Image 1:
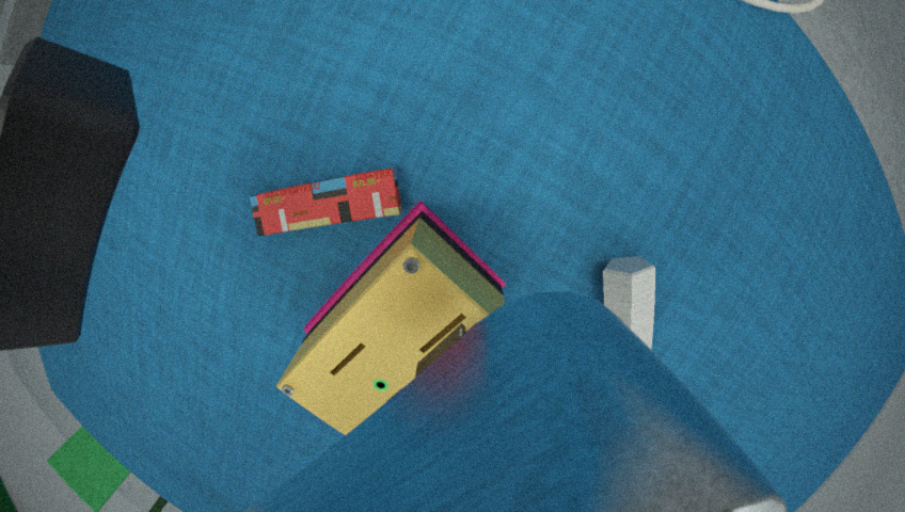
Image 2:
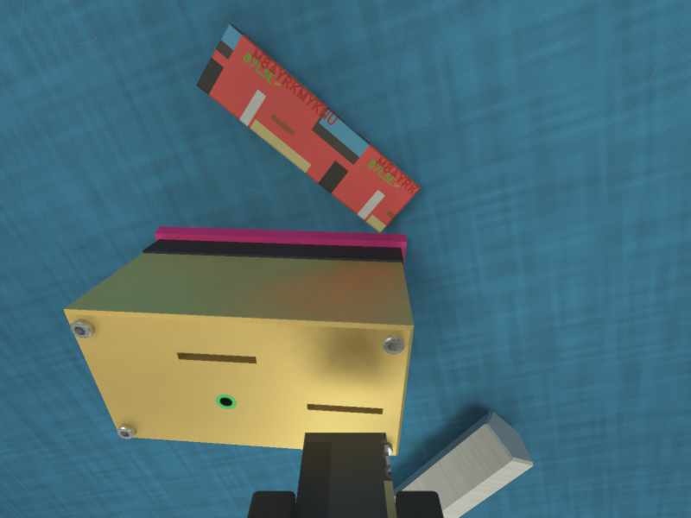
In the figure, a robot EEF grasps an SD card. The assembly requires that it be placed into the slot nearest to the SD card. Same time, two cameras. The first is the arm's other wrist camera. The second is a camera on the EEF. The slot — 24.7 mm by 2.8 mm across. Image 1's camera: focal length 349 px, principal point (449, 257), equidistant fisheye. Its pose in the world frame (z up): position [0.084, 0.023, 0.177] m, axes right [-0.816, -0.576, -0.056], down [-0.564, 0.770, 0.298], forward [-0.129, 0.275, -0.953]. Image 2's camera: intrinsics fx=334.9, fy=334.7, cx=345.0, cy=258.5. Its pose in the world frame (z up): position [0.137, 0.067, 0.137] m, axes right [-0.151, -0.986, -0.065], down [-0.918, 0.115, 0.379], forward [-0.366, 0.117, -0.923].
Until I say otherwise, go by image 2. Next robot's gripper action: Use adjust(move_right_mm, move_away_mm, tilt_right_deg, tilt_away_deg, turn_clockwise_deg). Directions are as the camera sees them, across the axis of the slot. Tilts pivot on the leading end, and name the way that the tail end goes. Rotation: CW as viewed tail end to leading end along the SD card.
adjust(-0.8, 1.2, -4, 4, 1)
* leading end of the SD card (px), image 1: (440, 345)
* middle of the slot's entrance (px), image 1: (441, 334)
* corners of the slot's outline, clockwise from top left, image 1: (418, 349), (461, 312), (466, 317), (423, 353)
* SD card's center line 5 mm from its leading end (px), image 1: (440, 352)
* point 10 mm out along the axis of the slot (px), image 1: (441, 348)
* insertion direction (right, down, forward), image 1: [0.00, -0.35, 0.94]
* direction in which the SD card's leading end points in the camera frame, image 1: [0.00, -0.26, 0.97]
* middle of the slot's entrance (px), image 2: (344, 409)
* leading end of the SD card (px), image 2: (345, 434)
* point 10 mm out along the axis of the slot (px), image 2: (342, 437)
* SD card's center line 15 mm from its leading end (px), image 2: (345, 485)
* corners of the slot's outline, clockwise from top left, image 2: (307, 403), (383, 408), (382, 414), (307, 409)
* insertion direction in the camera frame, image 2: [0.07, -0.45, 0.89]
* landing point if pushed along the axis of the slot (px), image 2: (347, 406)
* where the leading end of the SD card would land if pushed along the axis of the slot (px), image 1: (441, 331)
